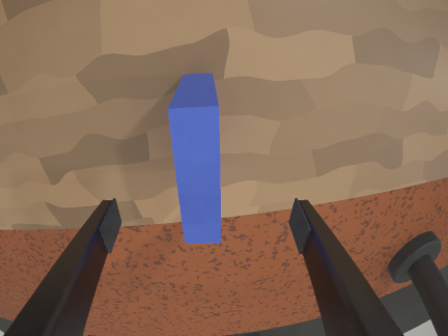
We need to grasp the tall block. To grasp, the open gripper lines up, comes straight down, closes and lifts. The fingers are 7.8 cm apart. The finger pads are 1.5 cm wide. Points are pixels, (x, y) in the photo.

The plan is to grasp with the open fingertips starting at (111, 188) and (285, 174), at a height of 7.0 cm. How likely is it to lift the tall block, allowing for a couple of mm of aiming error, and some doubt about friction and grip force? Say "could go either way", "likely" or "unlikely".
could go either way
